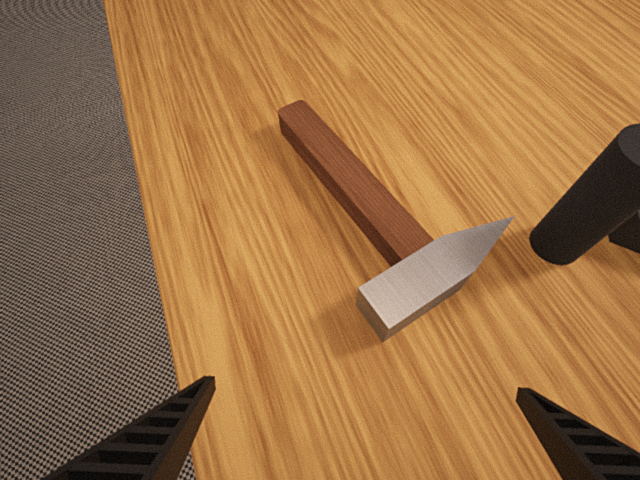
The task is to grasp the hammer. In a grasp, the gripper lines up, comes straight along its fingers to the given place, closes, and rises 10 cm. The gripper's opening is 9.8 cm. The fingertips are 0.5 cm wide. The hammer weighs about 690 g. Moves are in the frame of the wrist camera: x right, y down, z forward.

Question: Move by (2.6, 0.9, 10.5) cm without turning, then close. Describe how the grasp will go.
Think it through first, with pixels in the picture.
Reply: Open fingertips: (305, 331) and (467, 336)
Their height above the table: 1.1 cm
Way in: clear.
The fingers overlap it by 0.5 cm from their tips.
They meet a corner or a slope.
That's too steep for friction to hold.
Answer: It slips out as the fingers close.

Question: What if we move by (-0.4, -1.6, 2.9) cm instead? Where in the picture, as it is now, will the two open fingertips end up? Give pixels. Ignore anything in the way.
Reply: (224, 315) and (467, 323)

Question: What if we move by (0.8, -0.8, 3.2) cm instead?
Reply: (256, 333) and (494, 341)

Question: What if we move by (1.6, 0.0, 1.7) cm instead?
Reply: (270, 365) and (535, 374)

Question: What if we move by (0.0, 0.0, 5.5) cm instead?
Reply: (247, 338) and (454, 345)

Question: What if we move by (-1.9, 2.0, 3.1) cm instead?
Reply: (191, 403) and (430, 412)
